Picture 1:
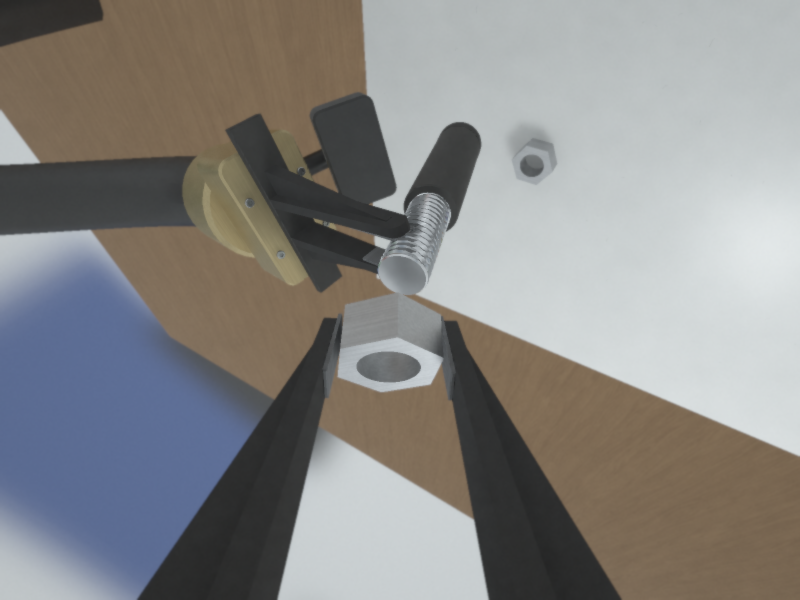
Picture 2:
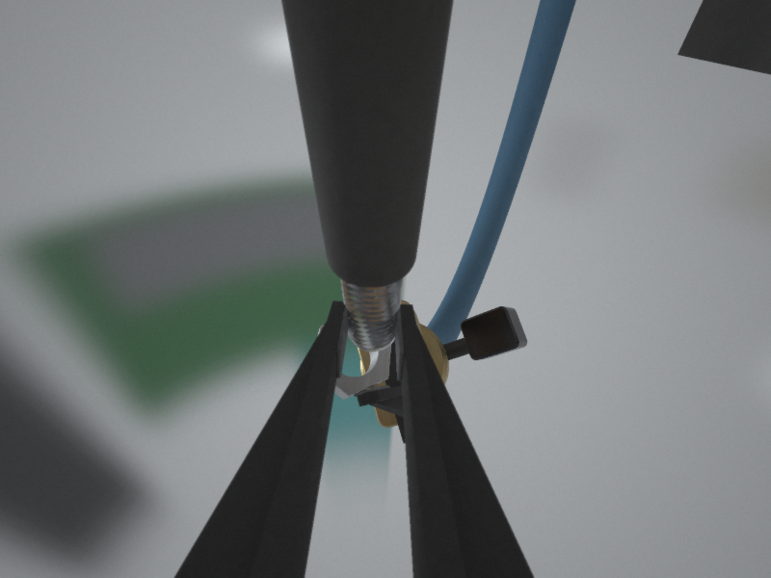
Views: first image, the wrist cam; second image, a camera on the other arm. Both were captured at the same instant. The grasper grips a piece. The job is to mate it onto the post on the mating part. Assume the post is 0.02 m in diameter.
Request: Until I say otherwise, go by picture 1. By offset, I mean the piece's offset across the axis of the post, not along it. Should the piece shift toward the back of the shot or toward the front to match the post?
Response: Toward the front

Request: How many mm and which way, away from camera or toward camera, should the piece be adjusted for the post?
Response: 7.7 mm toward the camera.

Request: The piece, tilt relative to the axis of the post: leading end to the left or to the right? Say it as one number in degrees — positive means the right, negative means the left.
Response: -17

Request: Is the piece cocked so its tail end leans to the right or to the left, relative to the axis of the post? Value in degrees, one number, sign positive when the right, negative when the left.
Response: 17

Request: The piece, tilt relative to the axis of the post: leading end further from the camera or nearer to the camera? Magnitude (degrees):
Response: 4 degrees nearer
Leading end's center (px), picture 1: (389, 324)
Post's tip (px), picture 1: (401, 276)
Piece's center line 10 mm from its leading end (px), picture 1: (389, 349)
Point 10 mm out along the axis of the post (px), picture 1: (394, 293)
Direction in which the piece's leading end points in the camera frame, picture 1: [0.00, -0.78, 0.62]
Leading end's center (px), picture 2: (354, 352)
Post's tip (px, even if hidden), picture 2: (372, 329)
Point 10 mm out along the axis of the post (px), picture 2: (373, 341)
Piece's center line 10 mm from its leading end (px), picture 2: (350, 356)
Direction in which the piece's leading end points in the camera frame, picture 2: [0.23, -0.35, -0.91]
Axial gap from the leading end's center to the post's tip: 17.2 mm
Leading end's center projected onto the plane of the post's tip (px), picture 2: (352, 333)
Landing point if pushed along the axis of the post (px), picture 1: (402, 292)
